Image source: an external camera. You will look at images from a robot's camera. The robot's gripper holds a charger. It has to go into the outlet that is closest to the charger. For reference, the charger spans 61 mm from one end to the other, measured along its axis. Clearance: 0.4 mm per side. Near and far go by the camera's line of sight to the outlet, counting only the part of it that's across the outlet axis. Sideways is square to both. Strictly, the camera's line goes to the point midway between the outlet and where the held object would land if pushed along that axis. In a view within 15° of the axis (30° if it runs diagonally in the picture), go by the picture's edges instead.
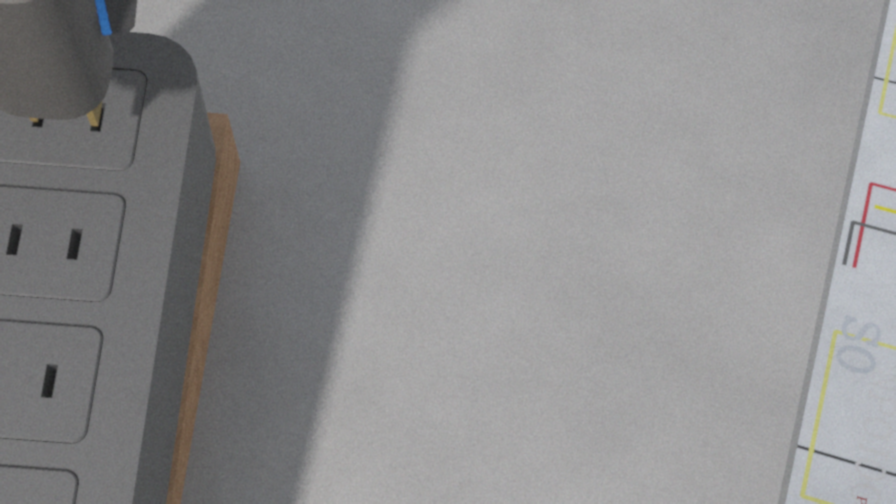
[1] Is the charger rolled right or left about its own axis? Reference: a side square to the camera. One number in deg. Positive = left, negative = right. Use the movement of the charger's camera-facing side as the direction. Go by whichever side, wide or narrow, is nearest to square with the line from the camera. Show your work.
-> Across its leading end, its midline runs from [33, 108] to [100, 113]
Square to the camera, that would run from [35, 123] to [99, 99]
So it's rolled about 29° left
So: 29
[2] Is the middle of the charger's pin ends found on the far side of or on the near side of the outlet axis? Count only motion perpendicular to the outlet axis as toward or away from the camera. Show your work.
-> Leading end at [67, 111], outlet at [68, 114]
Gap along the axis ≈ 9.7 mm
Pushed straight in, it lands at [76, 133]
Its miss has a component of 19.5 px to the near side
Scale that way ≈ 4.0 px/mm
Offset = 19.5 / 4.0 = 4.9 mm
So: near side
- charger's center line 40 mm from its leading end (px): [24, 7]
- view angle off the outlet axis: 31°
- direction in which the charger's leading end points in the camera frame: [-0.03, 0.40, 0.92]
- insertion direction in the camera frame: [-0.03, 0.40, 0.92]
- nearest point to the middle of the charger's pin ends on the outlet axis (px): [59, 92]
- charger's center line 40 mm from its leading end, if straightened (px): [24, 7]
